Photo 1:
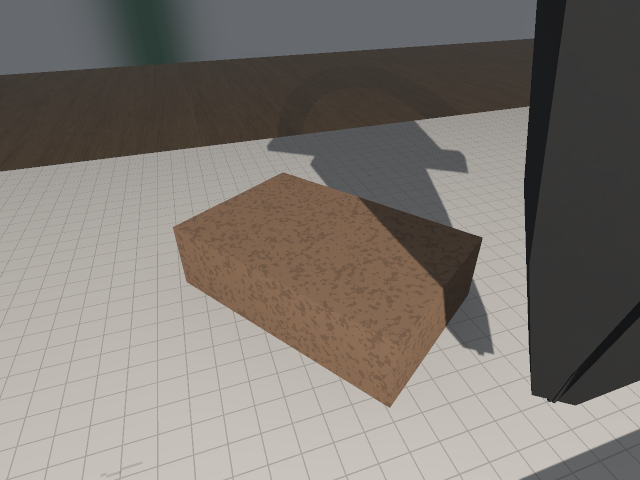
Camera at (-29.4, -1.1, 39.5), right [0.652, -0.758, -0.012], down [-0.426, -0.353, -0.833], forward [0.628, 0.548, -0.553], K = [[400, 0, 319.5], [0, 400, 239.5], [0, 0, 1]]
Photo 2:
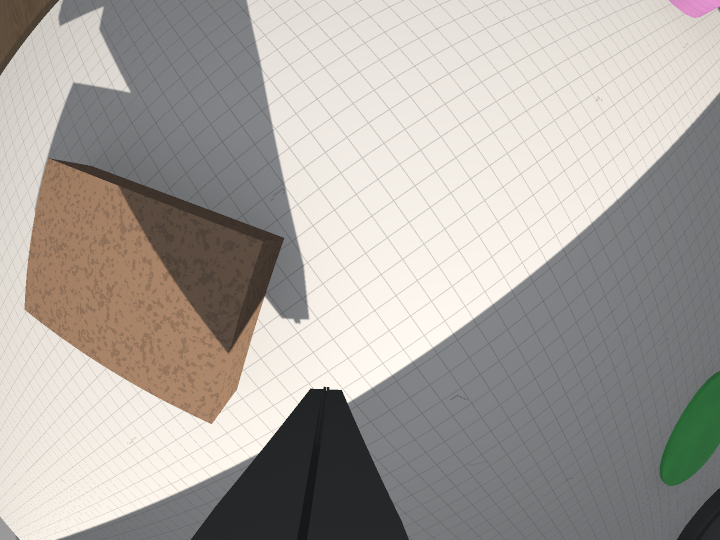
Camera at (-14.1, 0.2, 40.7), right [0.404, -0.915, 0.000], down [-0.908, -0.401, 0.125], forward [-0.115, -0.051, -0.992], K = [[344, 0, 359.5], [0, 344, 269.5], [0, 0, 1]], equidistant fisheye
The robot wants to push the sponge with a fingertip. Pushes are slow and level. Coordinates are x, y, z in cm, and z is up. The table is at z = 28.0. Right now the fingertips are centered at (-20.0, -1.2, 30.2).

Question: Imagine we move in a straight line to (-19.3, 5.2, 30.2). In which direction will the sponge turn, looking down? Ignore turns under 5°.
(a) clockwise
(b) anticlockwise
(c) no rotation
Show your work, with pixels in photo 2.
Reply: The push goes from (327, 404) to (168, 309).
In photo 2, it goes mostly left.
The center of mass is at (131, 277). Projected to the push's height, it's at (120, 280).
The push's line passes through the center of mass.
Pushing left, through the center of mass, slides it with almost no turn.
Answer: c
